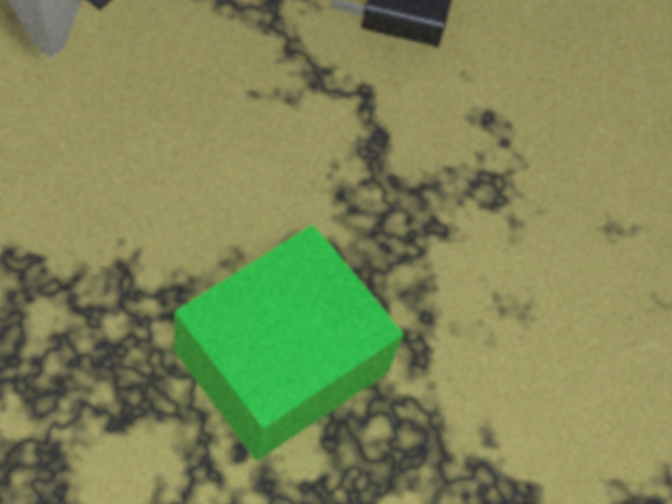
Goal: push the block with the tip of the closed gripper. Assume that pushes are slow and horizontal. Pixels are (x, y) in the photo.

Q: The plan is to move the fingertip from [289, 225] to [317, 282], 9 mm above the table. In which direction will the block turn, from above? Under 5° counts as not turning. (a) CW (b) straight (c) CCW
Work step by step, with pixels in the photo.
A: In the photo, it goes mostly down.
The center of mass is at [284, 342]. Projected to the push's height, it's at [282, 353].
The push's line passes right of the center of mass.
Pushing down, right of the center of mass, turns it clockwise.
Answer: a
